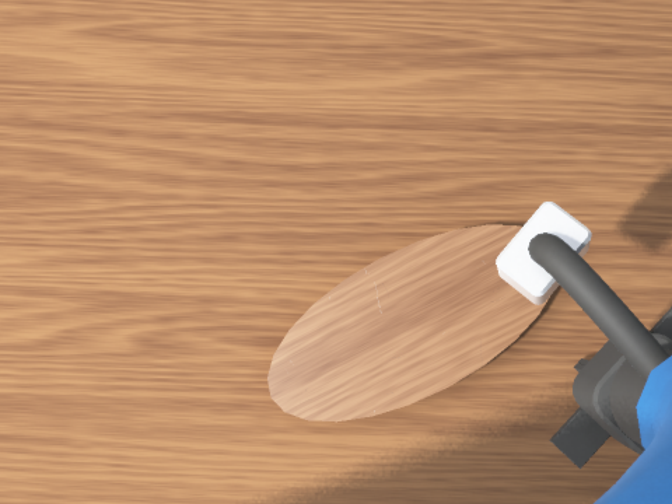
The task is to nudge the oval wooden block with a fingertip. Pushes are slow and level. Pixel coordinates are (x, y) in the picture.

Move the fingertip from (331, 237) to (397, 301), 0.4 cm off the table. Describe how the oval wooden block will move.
It slides along with almost no turn.
